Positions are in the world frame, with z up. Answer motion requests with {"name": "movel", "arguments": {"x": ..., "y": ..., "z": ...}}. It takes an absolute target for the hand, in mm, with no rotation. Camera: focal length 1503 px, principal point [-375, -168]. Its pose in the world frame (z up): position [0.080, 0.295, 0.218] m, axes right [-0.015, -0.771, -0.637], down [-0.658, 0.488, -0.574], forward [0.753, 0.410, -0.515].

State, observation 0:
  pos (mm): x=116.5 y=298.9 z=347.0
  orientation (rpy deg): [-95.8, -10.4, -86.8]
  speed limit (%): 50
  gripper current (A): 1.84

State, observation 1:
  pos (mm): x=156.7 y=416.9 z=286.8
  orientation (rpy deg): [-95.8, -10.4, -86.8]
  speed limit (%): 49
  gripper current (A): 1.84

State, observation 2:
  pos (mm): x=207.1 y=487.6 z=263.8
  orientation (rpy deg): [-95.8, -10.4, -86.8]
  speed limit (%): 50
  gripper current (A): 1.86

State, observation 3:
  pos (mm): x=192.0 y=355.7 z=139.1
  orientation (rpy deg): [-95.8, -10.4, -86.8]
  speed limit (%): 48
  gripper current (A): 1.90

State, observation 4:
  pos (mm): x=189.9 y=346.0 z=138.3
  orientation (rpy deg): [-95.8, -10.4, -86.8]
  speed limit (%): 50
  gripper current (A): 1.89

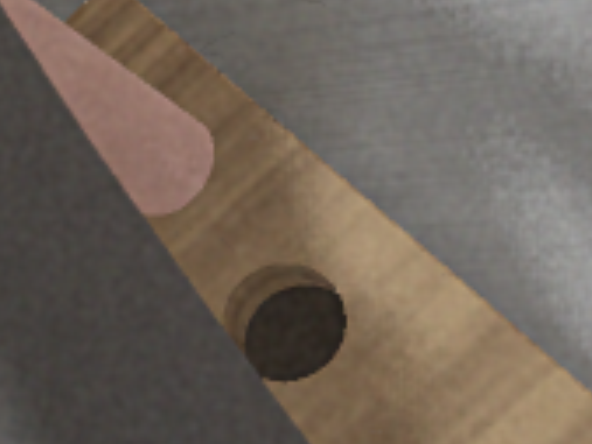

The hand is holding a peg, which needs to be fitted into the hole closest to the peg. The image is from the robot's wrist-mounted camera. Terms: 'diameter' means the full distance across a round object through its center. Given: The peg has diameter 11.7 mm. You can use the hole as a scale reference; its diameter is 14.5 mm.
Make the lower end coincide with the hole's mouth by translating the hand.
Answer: {"name": "movel", "arguments": {"x": 187.1, "y": 348.2, "z": 105.1}}
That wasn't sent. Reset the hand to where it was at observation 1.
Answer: {"name": "movel", "arguments": {"x": 156.7, "y": 416.9, "z": 286.8}}
